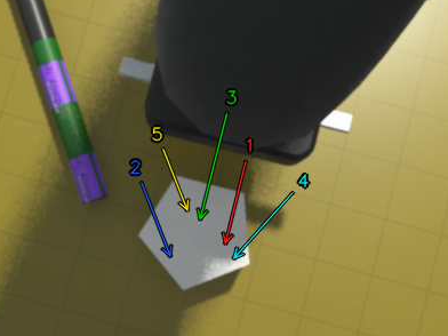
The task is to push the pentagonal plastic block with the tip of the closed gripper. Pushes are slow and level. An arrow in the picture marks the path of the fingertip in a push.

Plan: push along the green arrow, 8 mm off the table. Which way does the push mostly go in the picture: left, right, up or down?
down

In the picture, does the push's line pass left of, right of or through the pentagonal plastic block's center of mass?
Through it

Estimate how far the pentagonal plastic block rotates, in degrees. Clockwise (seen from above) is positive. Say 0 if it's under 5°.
0
